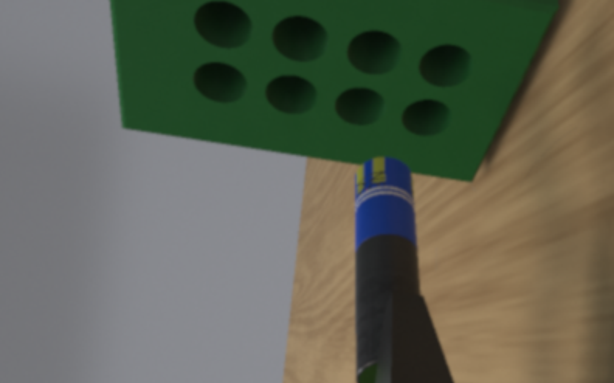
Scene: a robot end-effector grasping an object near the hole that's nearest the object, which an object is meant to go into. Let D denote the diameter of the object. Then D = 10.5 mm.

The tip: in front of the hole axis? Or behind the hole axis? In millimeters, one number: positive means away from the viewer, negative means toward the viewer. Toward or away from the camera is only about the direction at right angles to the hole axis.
+2.7

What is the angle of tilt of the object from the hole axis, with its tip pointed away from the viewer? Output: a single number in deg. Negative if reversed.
+8

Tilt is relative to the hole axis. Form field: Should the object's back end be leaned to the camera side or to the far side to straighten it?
The back end should be leaned 8° to the far side.
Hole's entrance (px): (374, 53)
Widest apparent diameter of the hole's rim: 56 px
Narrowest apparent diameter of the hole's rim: 44 px
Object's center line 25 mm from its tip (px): (387, 283)
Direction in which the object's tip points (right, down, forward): [-0.03, -0.80, 0.59]
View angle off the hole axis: 41 degrees
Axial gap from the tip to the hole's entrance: 29.1 mm
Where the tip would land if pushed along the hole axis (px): (384, 64)
